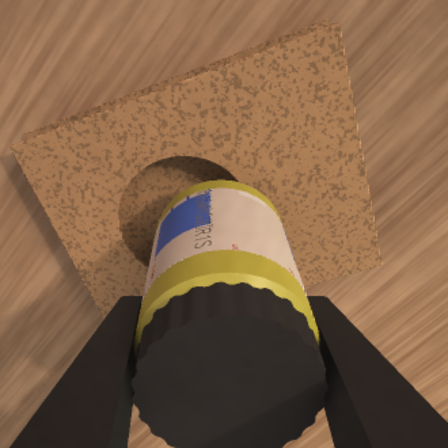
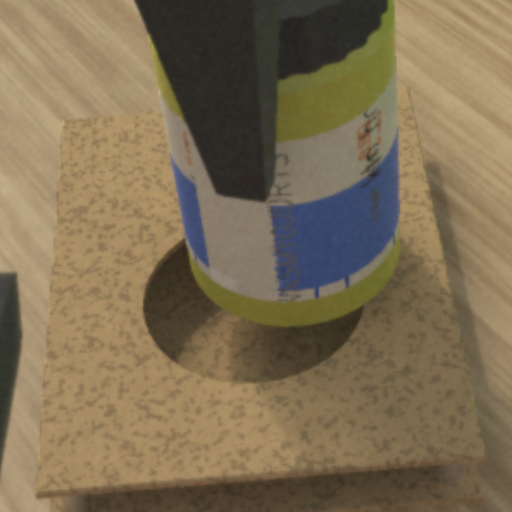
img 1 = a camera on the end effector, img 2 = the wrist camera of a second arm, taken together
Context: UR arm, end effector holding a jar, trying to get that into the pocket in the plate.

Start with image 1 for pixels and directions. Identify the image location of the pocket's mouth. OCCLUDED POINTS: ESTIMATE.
(184, 221)
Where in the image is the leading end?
(219, 238)
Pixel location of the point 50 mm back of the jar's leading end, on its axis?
(224, 322)
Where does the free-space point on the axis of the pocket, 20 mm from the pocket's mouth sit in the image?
(183, 248)
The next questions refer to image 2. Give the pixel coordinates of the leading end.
(294, 251)
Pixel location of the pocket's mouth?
(253, 294)
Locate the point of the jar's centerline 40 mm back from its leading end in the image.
(279, 108)
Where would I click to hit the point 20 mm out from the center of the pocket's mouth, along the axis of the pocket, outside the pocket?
(245, 227)
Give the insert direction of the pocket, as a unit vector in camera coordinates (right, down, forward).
[0.10, 0.70, 0.70]
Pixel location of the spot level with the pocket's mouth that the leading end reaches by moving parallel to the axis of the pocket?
(295, 257)
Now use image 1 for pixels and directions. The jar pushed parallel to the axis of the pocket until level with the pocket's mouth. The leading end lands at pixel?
(219, 236)
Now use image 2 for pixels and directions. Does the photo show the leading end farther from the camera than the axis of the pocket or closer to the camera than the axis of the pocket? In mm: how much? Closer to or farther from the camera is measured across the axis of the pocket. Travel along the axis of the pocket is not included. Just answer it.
farther, 9.3 mm
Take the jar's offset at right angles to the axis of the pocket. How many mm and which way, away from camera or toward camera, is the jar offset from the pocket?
9.3 mm away from the camera.
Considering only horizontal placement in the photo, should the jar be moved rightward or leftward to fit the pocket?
It should be moved leftward.
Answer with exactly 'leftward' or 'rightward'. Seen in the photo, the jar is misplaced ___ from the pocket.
rightward
